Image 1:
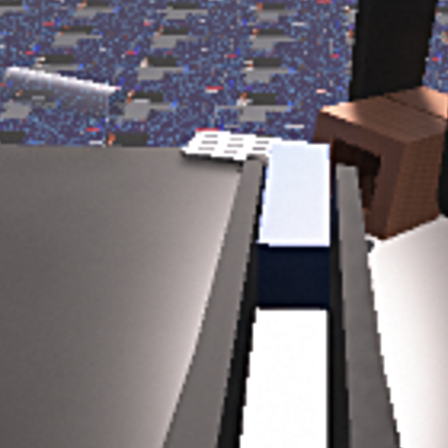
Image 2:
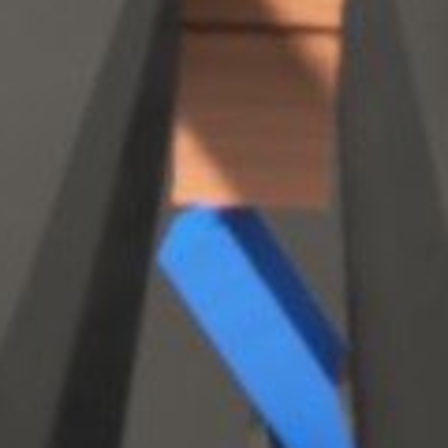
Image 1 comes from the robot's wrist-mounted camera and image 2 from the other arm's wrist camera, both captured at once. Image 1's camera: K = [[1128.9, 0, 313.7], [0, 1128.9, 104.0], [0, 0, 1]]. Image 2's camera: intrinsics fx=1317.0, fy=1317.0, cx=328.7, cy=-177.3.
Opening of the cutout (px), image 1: (350, 174)
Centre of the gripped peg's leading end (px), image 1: (299, 170)
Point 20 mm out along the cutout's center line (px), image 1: (271, 198)
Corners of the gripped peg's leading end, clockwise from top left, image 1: (271, 143), (328, 144), (327, 197), (271, 196)
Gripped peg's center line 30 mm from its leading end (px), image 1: (294, 251)
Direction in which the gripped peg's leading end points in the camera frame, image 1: [0.01, -0.28, 0.96]
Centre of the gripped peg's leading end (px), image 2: (199, 221)
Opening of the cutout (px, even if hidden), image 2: (252, 175)
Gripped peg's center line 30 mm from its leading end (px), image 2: (343, 434)
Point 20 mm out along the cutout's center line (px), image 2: (243, 348)
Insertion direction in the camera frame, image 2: [0.06, -0.99, -0.13]
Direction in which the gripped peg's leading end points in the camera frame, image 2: [-0.52, -0.84, -0.14]
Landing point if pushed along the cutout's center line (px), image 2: (201, 171)
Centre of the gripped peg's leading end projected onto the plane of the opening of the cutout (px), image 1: (320, 164)
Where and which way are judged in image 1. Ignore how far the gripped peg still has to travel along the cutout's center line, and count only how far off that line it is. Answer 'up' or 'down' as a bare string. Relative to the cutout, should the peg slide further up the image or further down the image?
down
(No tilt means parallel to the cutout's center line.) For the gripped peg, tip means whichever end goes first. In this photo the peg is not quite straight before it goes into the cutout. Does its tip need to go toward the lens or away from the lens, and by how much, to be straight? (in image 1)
Toward the lens, 30°
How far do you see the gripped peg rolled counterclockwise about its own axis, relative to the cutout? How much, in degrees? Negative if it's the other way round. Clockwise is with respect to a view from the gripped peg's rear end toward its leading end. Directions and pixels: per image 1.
10
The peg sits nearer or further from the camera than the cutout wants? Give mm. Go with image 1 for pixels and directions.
Further, 4.8 mm.
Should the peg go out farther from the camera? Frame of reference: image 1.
No
